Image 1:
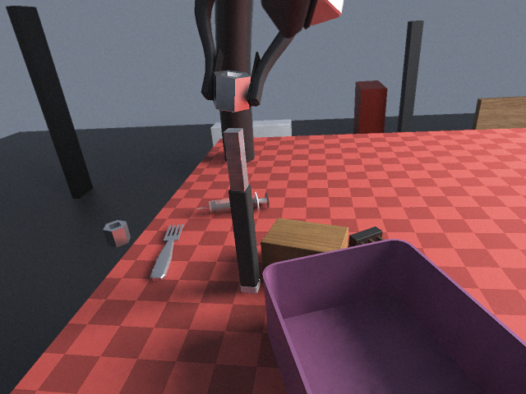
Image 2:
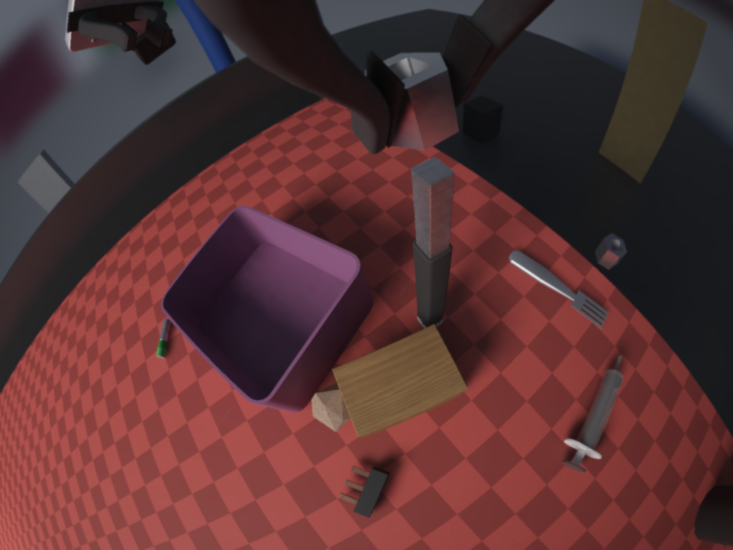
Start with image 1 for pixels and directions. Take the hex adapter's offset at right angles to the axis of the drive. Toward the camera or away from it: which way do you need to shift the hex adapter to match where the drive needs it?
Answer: Away

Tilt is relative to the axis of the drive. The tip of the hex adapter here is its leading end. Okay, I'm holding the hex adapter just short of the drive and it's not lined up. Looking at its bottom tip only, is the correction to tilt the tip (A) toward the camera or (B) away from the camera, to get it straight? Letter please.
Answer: A

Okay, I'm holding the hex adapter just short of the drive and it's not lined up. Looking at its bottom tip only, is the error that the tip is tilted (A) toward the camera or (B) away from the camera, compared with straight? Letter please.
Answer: B

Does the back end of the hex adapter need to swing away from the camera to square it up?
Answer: Yes

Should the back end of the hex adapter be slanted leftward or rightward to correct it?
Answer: It should be slanted leftward.
